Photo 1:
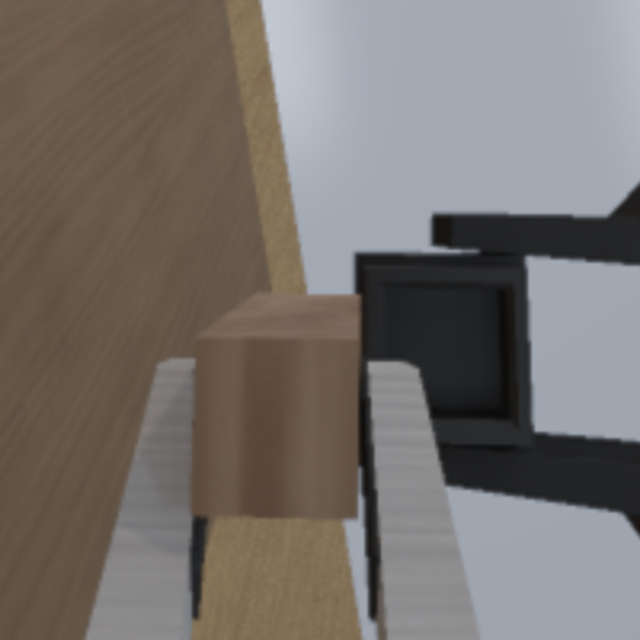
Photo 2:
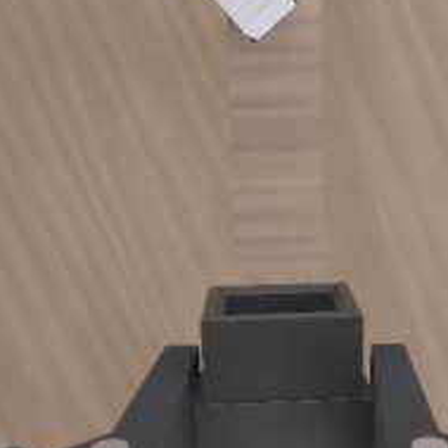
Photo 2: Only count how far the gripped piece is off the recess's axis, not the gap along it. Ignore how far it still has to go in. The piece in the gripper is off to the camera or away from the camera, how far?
Away from the camera, 21.0 mm.
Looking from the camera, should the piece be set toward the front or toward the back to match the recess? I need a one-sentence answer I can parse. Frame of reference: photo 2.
It should be set toward the front.
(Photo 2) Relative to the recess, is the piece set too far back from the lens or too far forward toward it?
Too far back from the lens, 21.0 mm.
